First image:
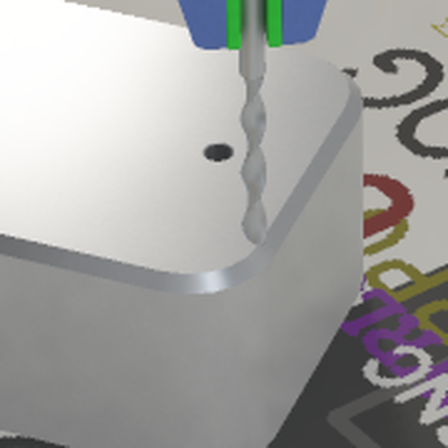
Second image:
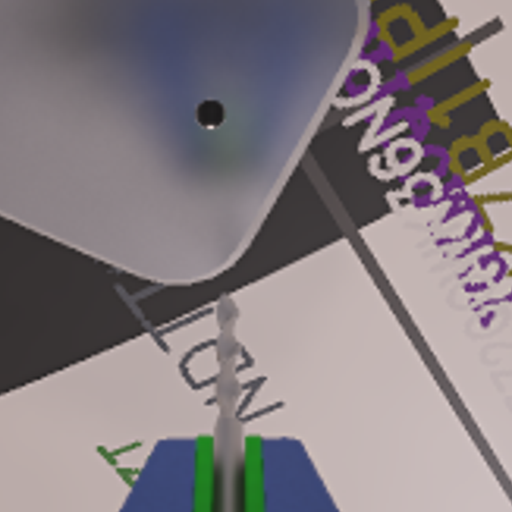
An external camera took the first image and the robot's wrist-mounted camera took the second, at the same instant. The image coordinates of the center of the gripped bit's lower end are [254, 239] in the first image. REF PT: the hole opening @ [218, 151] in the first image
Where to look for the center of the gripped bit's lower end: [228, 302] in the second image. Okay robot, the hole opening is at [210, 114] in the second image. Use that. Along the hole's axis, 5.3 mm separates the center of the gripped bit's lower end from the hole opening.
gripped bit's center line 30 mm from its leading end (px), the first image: [252, 55]
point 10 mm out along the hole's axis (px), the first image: [217, 93]
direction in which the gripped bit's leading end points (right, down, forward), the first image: [0.03, 0.83, 0.56]
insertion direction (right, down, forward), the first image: [0.03, 0.83, 0.56]
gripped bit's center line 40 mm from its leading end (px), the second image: [228, 502]
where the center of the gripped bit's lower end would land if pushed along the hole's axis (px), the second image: [228, 282]
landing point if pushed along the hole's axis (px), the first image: [255, 270]

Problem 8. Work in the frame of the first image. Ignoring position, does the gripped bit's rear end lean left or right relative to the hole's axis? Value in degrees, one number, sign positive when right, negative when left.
0.0

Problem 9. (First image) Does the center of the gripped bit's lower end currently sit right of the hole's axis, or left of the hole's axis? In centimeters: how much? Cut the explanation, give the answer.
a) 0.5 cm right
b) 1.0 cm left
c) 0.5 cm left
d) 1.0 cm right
a

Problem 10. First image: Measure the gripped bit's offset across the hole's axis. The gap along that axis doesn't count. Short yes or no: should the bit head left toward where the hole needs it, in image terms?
Yes

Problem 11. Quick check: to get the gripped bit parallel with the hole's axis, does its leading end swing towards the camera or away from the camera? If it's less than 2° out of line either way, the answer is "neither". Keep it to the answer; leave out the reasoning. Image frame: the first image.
neither

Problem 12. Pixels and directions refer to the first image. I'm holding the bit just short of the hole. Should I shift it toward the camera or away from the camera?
I should shift it away from the camera.

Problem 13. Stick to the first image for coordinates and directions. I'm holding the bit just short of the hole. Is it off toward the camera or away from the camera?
It's off toward the camera.
